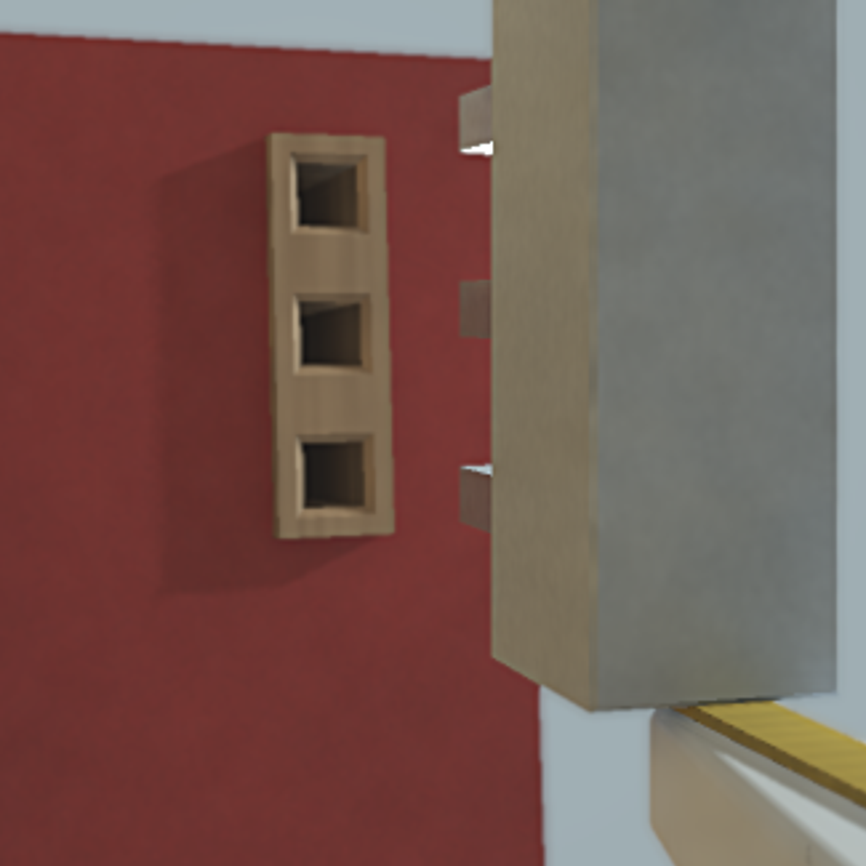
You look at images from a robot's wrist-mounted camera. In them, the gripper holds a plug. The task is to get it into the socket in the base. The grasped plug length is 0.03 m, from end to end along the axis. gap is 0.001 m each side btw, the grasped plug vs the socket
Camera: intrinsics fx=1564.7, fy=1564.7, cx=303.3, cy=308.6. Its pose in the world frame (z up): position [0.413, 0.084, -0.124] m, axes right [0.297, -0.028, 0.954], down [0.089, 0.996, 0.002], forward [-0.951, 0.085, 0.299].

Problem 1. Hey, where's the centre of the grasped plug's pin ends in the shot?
(485, 309)
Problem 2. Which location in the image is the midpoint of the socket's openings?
(333, 333)
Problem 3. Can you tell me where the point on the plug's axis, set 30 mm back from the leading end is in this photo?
(720, 309)
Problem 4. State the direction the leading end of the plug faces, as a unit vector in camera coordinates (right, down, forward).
[-0.25, 0.00, 0.97]
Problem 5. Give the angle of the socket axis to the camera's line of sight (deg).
19°
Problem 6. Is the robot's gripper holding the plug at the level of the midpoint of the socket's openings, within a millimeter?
No
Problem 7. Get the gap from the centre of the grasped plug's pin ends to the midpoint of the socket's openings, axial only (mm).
33 mm
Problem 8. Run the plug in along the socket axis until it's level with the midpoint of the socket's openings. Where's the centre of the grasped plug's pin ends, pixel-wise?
(327, 338)
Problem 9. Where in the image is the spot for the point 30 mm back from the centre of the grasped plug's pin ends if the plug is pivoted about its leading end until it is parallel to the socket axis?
(747, 260)
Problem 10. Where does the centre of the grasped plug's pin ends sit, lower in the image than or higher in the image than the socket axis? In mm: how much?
0 mm
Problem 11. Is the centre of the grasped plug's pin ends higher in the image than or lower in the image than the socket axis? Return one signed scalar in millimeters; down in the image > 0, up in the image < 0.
0
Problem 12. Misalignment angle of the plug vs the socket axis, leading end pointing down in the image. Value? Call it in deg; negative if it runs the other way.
-4
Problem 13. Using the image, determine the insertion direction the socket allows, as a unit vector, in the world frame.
[-0.99, 0.17, 0.00]
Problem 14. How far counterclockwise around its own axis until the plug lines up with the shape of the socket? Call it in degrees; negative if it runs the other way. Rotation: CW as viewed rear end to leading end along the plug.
0
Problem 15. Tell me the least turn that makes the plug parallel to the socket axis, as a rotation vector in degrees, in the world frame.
[0, -3, -4]
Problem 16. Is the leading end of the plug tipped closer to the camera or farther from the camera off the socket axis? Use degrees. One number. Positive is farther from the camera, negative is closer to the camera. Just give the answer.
4
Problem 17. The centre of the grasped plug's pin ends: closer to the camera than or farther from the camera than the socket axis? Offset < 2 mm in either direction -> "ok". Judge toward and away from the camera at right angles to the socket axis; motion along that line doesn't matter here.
ok
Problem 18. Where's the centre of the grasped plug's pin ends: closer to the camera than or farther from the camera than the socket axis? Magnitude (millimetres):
Closer, 1 mm
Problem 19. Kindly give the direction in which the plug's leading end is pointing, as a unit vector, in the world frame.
[-0.99, 0.09, 0.05]
